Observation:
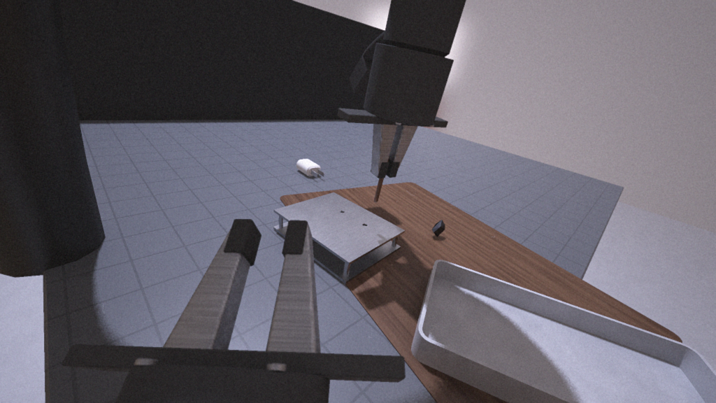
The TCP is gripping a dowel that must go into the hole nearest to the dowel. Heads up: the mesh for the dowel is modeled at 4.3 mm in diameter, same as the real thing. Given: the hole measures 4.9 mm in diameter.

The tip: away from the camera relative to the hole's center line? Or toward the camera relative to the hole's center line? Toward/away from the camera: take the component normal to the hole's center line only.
toward
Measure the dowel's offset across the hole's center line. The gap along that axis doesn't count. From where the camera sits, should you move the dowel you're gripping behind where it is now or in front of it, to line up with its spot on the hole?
Behind
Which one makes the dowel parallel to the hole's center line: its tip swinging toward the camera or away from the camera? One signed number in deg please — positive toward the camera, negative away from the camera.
3
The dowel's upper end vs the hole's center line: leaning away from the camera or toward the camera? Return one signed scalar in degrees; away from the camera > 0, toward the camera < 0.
-3
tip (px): (375, 202)
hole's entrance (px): (364, 224)
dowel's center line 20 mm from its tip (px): (380, 183)
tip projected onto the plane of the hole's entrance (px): (369, 229)
